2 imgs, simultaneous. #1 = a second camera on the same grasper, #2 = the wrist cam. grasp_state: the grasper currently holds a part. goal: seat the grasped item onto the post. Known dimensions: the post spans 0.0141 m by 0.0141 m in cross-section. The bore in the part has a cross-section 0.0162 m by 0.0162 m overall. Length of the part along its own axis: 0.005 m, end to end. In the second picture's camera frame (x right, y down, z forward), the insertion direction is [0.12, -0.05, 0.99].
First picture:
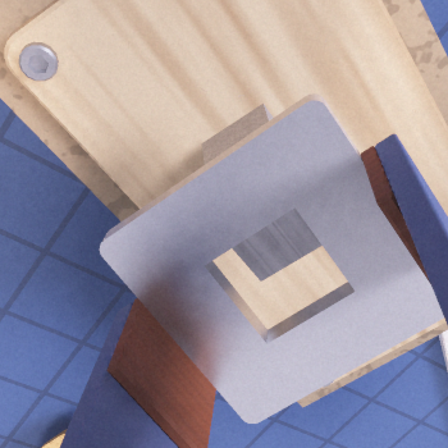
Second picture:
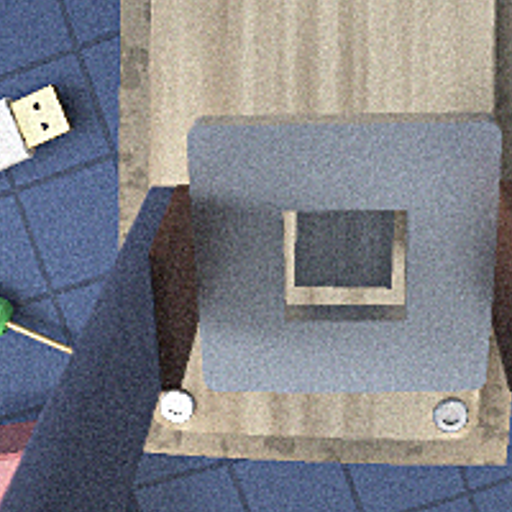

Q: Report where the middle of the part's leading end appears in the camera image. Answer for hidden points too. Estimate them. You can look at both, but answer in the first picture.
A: (280, 266)

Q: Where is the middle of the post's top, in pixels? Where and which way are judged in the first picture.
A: (273, 234)

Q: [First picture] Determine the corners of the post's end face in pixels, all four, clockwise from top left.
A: (213, 227), (287, 181), (331, 240), (260, 281)

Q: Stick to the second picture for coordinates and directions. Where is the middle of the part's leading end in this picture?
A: (344, 252)

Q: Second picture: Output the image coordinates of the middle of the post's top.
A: (344, 239)

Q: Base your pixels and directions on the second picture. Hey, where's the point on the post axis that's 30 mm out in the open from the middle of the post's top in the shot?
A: (342, 284)

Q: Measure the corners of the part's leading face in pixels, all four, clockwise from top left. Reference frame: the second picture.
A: (190, 114), (496, 110), (481, 372), (208, 373)

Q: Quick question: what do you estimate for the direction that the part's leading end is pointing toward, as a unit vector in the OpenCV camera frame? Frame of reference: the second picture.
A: [0.10, -0.31, 0.94]

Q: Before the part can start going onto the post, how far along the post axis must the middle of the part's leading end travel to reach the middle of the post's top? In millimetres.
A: 9 mm

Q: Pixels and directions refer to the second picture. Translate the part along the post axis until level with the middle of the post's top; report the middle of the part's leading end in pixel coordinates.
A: (345, 241)

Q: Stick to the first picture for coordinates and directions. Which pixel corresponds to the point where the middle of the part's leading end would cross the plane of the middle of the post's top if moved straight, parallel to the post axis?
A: (272, 233)

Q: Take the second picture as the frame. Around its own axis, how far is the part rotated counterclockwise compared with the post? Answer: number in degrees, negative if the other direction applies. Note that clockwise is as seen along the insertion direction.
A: 2

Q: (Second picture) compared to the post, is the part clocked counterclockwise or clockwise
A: counterclockwise

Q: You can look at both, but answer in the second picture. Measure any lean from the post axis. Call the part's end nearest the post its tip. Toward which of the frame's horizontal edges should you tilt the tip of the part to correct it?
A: Toward the bottom edge

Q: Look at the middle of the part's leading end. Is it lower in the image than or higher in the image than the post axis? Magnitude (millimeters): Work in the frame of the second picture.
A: 0 mm

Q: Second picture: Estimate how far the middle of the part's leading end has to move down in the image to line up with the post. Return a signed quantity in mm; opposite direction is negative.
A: 0
